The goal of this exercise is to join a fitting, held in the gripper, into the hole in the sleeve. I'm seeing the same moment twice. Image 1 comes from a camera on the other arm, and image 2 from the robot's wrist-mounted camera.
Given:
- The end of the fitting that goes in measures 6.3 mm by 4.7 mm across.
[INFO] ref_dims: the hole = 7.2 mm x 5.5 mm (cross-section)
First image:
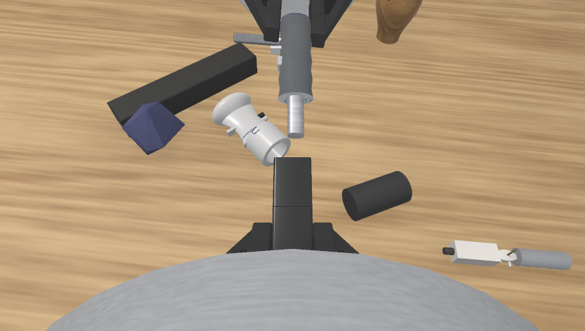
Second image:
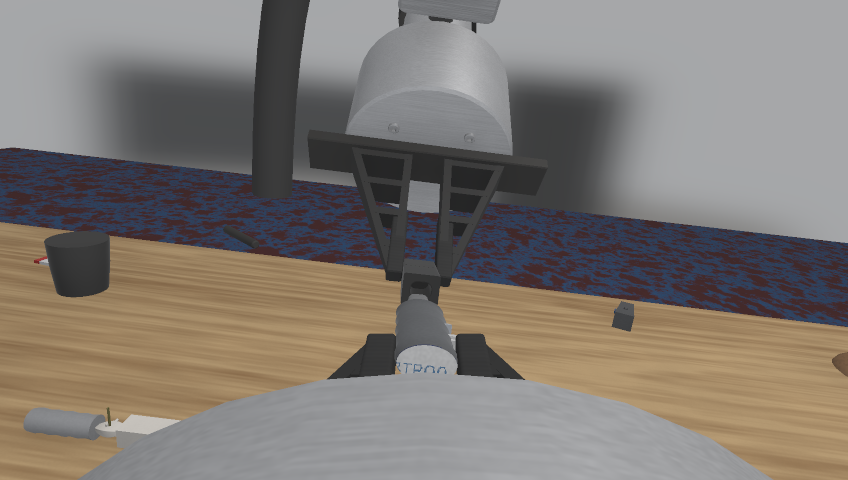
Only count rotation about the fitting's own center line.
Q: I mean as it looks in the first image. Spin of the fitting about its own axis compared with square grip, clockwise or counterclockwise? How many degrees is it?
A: counterclockwise, 6.9°
